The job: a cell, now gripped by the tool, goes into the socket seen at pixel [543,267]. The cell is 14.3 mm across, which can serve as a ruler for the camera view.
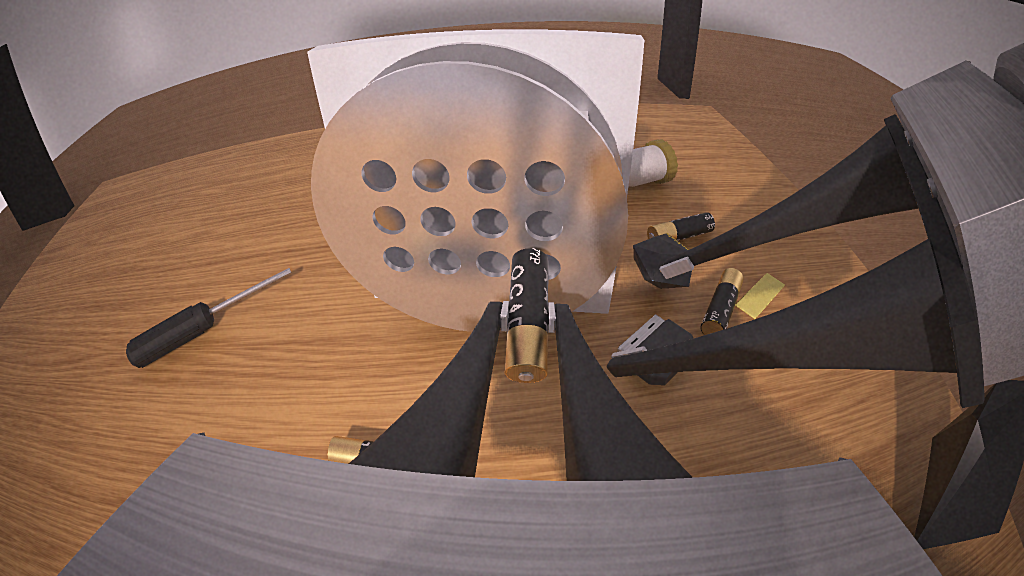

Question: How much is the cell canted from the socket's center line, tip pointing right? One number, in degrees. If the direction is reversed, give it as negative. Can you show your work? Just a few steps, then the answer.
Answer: Tip at (530, 259)
50 mm back along its center line: (526, 374)
If it were straight, that would be at (515, 361)
The difference has a component of 12.1 px right
At about 3.07 px/mm, that's 12.1 / 3.07 = 3.9 mm
Its back end leans asin(3.9 / 50) = 4° that way, so its tip points left
=> -4
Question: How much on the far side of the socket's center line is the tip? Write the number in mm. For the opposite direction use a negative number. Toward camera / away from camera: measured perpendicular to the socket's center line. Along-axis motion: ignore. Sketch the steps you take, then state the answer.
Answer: Tip at (530, 259), socket at (543, 267)
Gap along the axis ≈ 7.1 mm
Pushed straight in, it lands at (531, 248)
Its miss has a component of 17.4 px towards the camera
Scale that way ≈ 1.84 px/mm
Offset = 17.4 / 1.84 = 9.5 mm
=> -9.5
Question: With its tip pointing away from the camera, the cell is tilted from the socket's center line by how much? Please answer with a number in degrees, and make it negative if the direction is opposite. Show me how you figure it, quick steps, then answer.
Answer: Tip at (530, 259)
50 mm back along its center line: (526, 374)
If it were straight, that would be at (515, 361)
The difference has a component of 13.7 px away from the camera
At about 1.78 px/mm, that's 13.7 / 1.78 = 7.7 mm
Its back end leans asin(7.7 / 50) = 9° that way, so its tip points towards the camera
=> -9
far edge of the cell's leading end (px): (528, 270)
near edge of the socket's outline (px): (545, 254)
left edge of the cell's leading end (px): (512, 258)
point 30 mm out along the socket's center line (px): (537, 320)
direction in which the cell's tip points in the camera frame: [0.05, -0.80, 0.60]
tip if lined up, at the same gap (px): (542, 278)
